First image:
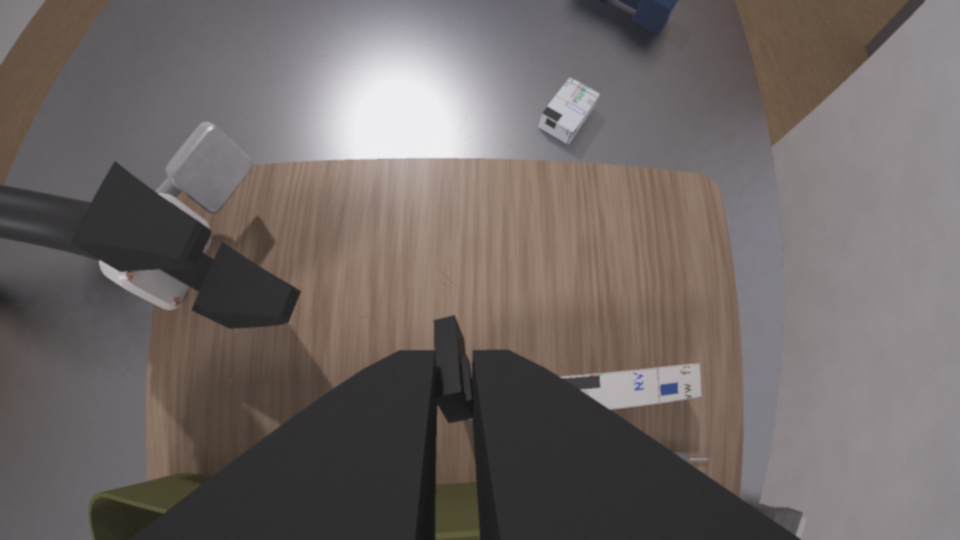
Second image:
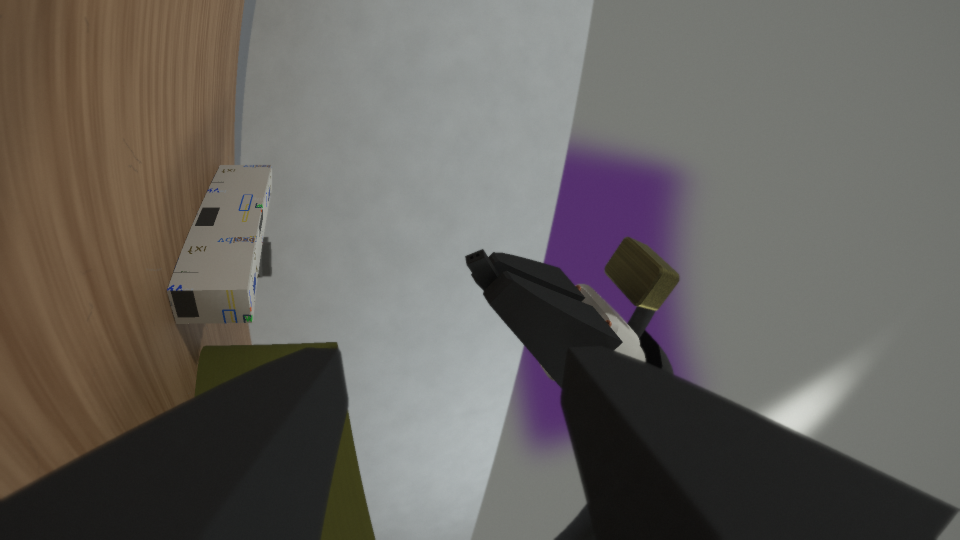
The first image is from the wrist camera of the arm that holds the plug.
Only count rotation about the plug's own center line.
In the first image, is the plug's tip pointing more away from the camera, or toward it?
Away
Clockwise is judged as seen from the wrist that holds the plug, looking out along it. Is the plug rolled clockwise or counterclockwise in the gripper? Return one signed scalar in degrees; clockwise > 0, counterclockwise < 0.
-16
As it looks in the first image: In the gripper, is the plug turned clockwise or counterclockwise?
Counterclockwise
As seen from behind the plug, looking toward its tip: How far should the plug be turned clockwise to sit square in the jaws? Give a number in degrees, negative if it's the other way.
16
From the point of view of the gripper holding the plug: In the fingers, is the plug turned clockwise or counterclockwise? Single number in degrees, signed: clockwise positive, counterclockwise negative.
-16
